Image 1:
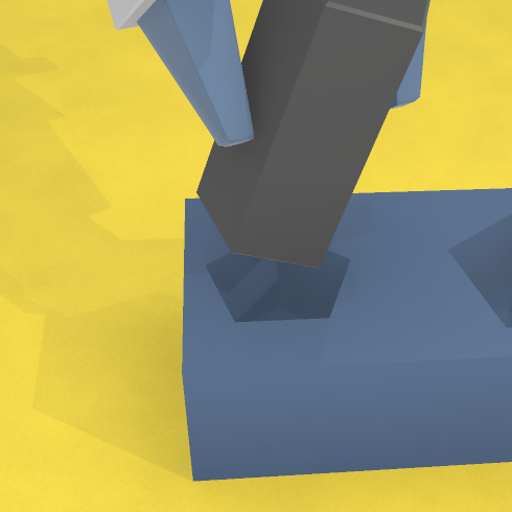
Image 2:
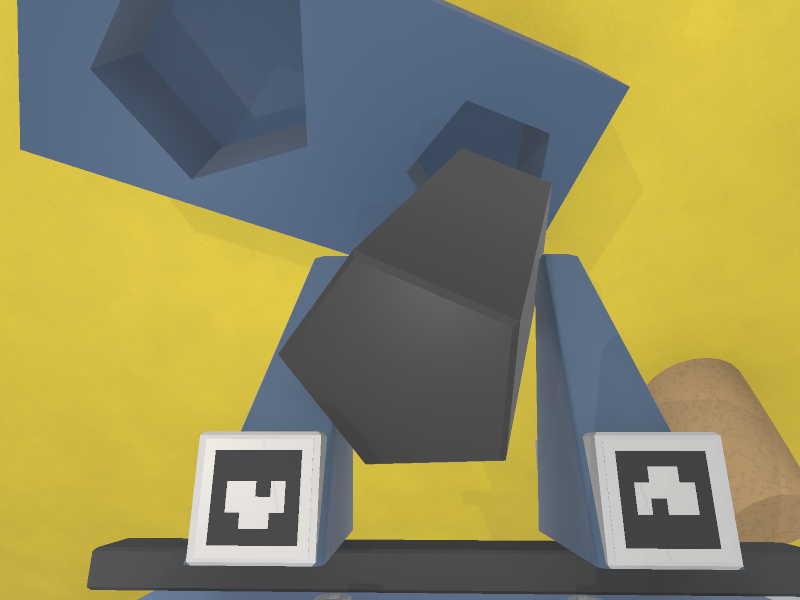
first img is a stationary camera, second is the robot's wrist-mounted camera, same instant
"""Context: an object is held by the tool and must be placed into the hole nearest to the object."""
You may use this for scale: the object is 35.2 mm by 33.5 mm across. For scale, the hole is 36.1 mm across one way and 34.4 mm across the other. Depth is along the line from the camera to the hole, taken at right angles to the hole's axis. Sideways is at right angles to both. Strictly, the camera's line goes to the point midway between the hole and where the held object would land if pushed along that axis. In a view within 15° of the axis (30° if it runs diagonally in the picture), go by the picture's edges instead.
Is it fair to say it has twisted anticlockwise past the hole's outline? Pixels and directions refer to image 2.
Yes

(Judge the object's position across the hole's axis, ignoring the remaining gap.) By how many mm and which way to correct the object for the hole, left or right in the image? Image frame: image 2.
3 mm right

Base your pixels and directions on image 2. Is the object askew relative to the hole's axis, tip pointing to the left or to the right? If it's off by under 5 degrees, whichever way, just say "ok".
right

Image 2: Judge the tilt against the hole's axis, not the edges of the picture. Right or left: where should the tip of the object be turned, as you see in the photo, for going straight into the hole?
left

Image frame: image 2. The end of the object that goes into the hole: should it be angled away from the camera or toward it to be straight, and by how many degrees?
Toward the camera, 13°

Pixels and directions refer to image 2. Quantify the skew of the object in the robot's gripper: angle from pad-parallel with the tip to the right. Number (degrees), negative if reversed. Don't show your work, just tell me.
17

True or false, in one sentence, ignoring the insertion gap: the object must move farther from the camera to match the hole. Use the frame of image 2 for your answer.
False, it must not move farther from the camera.

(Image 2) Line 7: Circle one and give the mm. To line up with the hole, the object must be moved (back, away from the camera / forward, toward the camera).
Forward, toward the camera, 7 mm
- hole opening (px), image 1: (279,277)
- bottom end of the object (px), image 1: (267,222)
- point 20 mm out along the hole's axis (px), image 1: (277,213)
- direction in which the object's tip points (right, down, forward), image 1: [-0.37, 0.72, 0.58]
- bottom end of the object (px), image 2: (483,222)
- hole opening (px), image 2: (481,175)
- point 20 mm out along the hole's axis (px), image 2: (493,207)
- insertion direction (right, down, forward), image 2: [-0.01, -0.54, 0.84]
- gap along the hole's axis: 11 mm
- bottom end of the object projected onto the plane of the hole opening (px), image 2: (476,204)
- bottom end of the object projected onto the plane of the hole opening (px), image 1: (268,258)

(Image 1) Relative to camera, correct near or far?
Near

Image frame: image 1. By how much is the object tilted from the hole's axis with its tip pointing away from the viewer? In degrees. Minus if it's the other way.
-1
